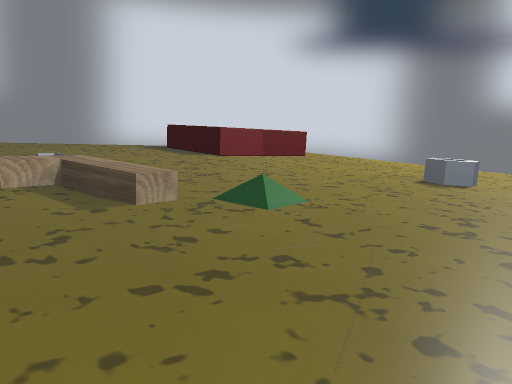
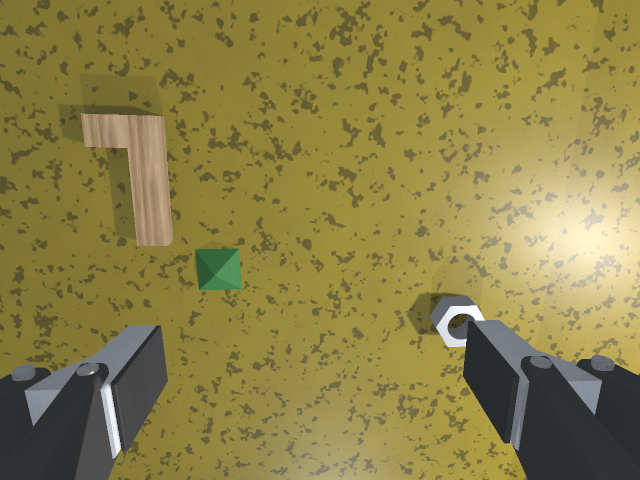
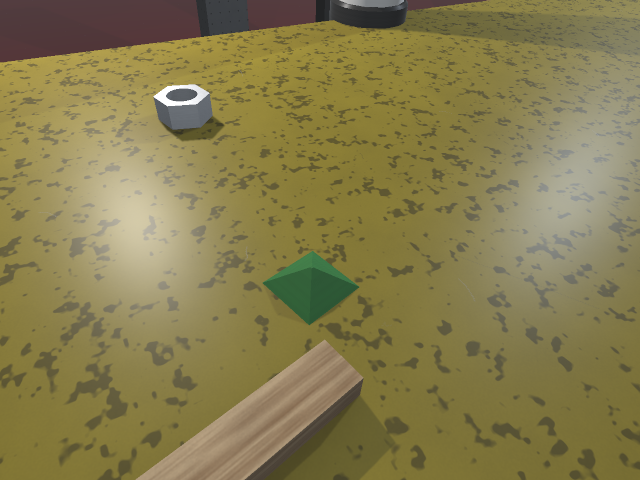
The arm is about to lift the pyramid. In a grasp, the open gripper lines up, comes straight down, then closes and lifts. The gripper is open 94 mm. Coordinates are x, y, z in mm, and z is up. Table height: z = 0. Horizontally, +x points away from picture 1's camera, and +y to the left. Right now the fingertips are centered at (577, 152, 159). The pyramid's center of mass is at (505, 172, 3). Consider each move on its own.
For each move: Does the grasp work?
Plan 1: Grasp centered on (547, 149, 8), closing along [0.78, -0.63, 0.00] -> No
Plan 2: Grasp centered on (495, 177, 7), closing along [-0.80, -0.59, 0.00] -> No
